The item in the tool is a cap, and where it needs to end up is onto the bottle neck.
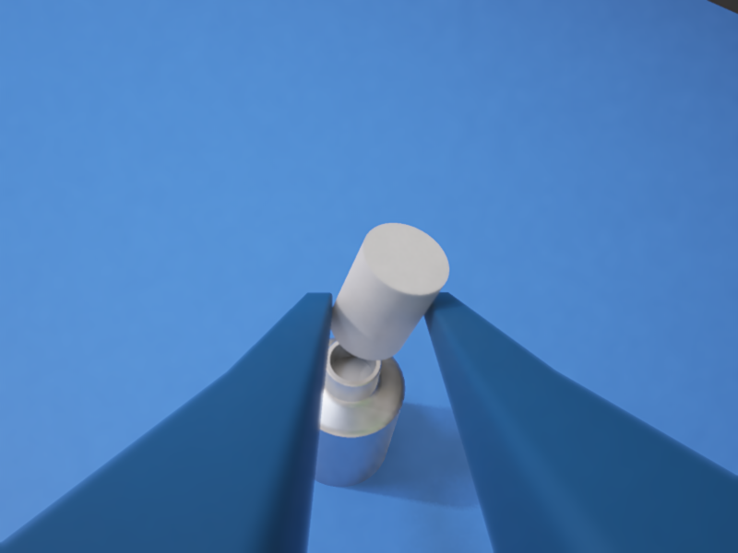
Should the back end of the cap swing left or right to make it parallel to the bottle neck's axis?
Left
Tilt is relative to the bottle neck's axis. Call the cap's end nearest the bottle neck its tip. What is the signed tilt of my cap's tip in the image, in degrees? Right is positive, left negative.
-12°
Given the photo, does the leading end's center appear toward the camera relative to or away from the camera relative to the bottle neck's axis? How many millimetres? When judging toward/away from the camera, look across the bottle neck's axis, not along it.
Toward, 4 mm
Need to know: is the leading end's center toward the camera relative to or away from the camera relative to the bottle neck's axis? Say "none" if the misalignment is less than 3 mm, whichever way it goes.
Toward
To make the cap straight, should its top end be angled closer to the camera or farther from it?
It should be angled closer to the camera.
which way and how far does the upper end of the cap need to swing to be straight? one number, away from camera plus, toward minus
-2°
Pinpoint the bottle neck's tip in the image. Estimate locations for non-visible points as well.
(353, 360)
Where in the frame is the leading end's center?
(367, 326)
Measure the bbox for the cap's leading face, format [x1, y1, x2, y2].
[329, 294, 404, 360]
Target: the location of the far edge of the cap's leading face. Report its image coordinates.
(372, 296)
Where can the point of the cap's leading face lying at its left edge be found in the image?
(329, 314)
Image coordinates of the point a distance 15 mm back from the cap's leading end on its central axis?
(387, 291)
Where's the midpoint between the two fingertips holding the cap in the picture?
(377, 302)
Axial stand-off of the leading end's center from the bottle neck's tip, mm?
24 mm
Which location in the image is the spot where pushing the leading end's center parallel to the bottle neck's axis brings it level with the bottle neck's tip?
(358, 373)
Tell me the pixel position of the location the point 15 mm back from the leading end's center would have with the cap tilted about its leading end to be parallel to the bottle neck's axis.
(374, 289)
